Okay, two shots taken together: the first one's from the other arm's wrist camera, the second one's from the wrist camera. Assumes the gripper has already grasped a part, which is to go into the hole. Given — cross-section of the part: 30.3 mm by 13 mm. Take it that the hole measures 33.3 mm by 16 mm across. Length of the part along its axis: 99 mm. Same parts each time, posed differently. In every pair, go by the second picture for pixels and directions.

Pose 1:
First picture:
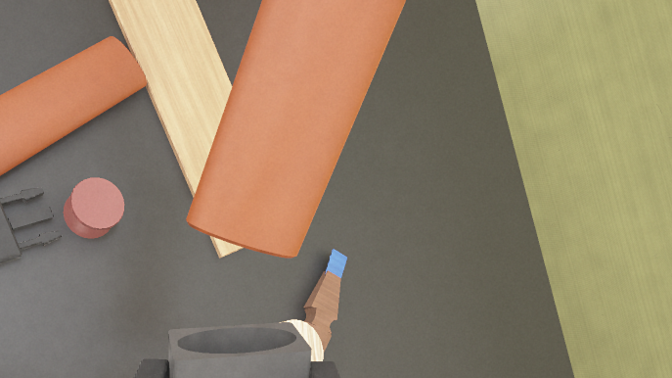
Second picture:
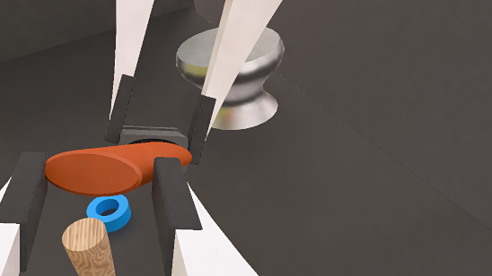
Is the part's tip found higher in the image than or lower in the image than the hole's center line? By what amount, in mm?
3 mm higher

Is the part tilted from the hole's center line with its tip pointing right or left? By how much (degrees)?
19° right

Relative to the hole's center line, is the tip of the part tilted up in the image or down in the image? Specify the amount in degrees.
5° down

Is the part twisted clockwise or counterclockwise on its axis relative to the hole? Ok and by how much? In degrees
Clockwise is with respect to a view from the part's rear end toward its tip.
0°

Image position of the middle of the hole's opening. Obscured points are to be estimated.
(153, 153)

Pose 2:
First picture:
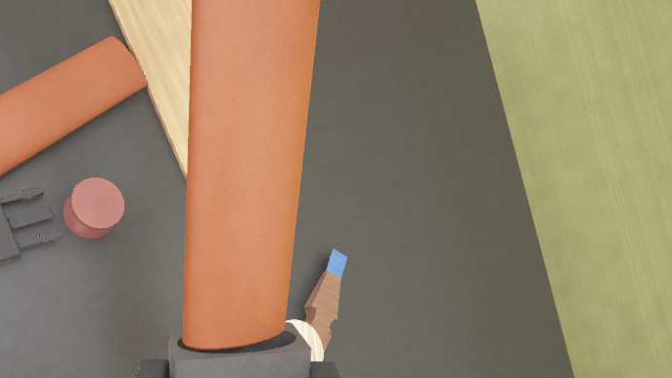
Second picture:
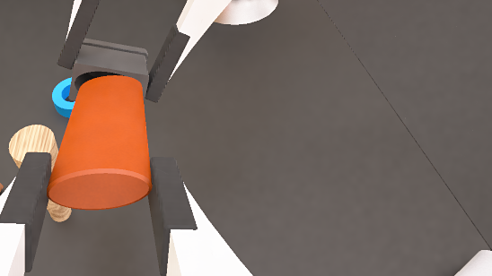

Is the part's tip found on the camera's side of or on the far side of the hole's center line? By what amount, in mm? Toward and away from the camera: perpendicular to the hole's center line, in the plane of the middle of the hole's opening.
0 mm

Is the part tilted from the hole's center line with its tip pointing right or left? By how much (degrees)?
1° right

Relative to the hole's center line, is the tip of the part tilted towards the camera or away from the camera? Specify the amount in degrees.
3° away

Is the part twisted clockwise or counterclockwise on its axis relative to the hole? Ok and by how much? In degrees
15° counterclockwise

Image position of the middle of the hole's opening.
(108, 87)
